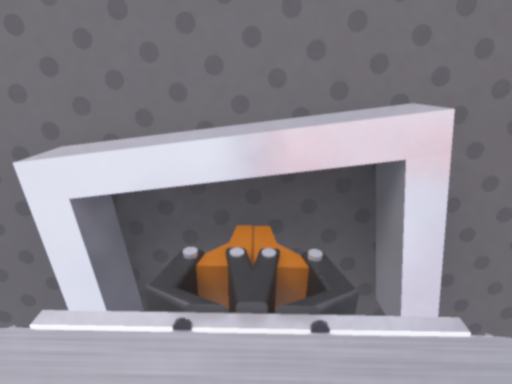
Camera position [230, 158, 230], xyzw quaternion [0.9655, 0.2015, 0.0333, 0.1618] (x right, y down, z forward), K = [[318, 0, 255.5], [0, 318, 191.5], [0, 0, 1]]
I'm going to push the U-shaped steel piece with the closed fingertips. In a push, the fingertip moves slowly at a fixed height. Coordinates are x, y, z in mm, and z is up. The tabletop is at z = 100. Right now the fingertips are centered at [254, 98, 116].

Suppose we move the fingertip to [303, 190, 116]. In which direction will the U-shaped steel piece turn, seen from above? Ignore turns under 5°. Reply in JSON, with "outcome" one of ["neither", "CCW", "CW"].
{"outcome": "CCW"}

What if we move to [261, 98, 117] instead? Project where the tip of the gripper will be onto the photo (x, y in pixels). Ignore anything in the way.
[267, 257]

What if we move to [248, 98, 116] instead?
[238, 244]

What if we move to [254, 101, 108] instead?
[255, 236]
